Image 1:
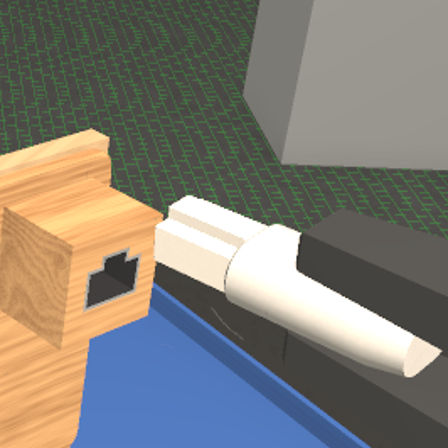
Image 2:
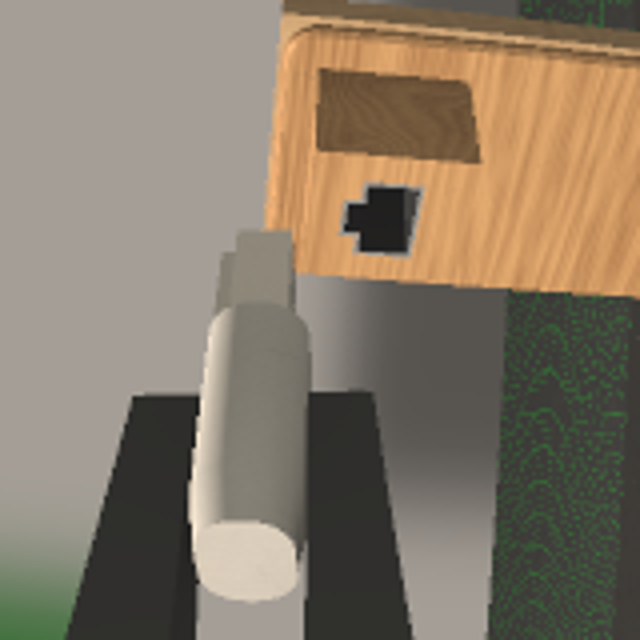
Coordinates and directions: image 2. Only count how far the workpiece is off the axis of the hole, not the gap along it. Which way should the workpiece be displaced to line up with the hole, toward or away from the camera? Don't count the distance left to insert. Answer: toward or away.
away

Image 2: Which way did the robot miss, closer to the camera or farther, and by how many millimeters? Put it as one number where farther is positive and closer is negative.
-3 mm

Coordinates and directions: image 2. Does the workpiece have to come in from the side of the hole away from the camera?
No

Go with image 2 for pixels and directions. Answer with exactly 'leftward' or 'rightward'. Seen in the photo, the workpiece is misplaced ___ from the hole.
leftward

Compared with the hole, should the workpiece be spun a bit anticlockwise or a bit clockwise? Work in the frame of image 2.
clockwise

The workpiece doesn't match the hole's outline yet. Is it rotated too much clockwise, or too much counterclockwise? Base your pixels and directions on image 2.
It's rotated too much counterclockwise.

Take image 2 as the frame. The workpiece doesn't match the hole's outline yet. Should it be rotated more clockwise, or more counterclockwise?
It should be rotated more clockwise.

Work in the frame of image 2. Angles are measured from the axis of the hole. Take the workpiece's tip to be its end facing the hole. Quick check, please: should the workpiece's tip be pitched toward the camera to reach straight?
Yes
